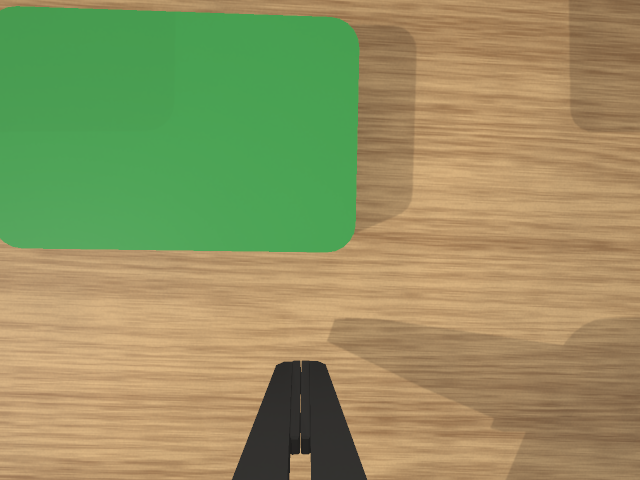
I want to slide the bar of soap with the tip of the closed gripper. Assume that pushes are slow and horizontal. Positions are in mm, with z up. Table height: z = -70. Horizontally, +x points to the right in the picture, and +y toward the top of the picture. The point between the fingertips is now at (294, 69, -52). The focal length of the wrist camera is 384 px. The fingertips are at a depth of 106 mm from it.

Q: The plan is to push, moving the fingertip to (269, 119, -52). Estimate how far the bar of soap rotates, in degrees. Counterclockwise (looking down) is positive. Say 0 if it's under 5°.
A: 0

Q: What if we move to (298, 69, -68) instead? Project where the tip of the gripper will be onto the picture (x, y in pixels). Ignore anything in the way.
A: (315, 348)

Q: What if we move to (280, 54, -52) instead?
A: (250, 419)
